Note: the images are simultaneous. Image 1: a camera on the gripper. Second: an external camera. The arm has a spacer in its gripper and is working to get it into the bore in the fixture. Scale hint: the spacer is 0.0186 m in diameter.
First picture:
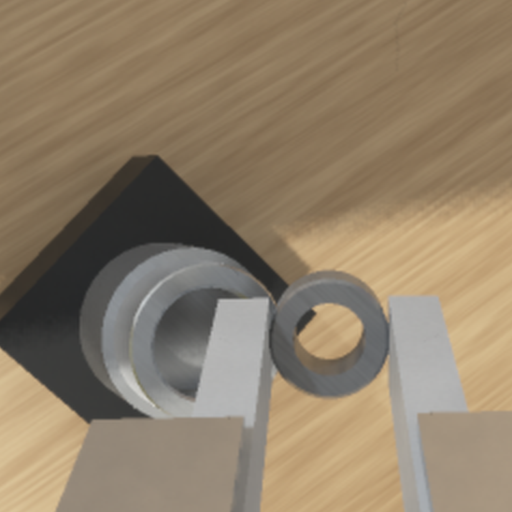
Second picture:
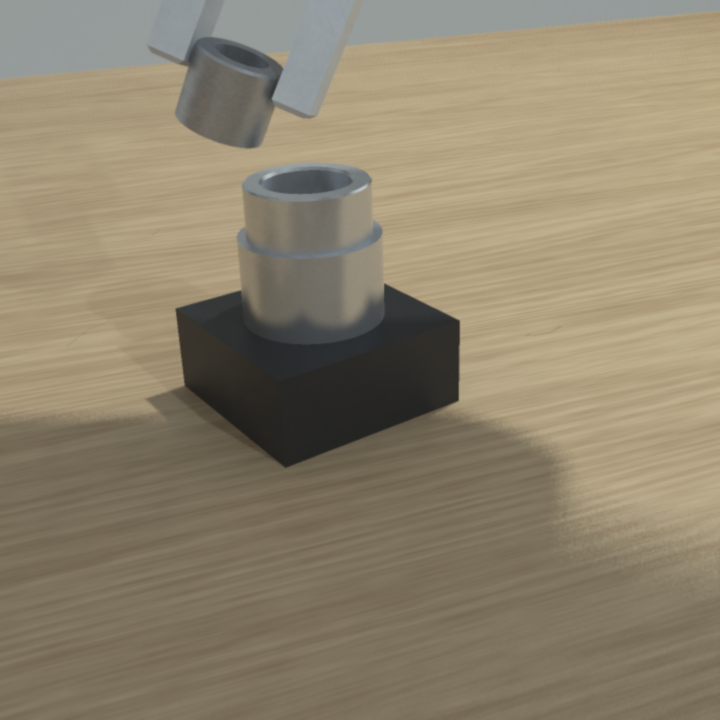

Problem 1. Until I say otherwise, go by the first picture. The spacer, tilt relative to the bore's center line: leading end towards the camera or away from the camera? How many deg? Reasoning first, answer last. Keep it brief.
Leading end at [329, 325]
10 mm back along its center line: [329, 334]
If it were straight, that would be at [354, 333]
The difference has a component of 20.8 px towards the camera
At about 5.77 px/mm, that's 20.8 / 5.77 = 3.6 mm
Its rear end leans asin(3.6 / 10) = 21° that way, so its leading end points away from the camera
Final answer: Away, 21°
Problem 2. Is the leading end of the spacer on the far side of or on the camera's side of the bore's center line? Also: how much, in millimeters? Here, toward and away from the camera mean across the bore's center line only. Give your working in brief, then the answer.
The first picture: leading end at [329, 325], bore at [209, 343]
The second picture: leading end at [219, 126], bore at [306, 179]
Let g be the gap along the axis, d the offset away from the first picture's camera, and s the offset downward in the first picture
s ≈ -9.2 mm
In the first picture it looks 16.9 mm out along the axis: 0.33 g + 0.94 d + 0.07 s = 16.9
In the second picture it looks 11.4 mm out along the axis: 0.96 g + 0.16 d + 0.23 s = 11.4
Solving: g = 11.7 mm, d = 14.6 mm
Final answer: Far side, 14.6 mm
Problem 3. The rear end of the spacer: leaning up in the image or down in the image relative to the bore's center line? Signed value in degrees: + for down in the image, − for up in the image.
+9
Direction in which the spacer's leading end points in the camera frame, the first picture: [-0.04, -0.07, 1.00]
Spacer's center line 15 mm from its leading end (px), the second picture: [241, 57]
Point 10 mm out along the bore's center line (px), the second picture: [304, 132]
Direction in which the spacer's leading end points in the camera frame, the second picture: [-0.36, 0.81, 0.46]
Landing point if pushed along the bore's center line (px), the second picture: [224, 182]
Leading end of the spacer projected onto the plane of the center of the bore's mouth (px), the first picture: [302, 318]
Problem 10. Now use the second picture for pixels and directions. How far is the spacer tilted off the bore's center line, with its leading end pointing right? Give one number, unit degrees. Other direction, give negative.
-22
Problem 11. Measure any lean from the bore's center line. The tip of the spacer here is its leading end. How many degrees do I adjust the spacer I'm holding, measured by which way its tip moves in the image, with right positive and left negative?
22°
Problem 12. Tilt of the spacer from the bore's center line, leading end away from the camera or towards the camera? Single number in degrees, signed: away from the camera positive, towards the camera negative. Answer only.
+6
